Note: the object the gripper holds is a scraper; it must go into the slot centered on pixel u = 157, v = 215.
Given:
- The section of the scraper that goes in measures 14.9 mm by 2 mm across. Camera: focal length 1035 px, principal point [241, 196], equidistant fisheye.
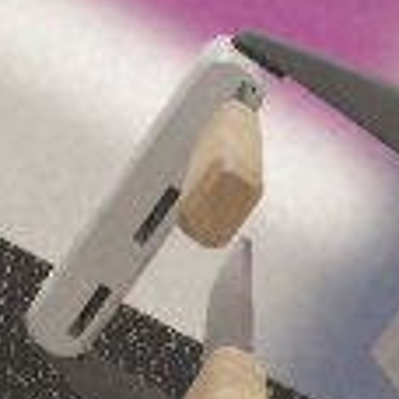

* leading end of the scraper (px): [230, 257]
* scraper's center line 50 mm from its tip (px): [226, 342]
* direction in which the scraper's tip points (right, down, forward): [0.01, -0.24, 0.97]
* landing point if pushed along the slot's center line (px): [232, 230]

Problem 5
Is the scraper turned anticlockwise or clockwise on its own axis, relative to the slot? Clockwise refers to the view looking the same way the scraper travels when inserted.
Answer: anticlockwise
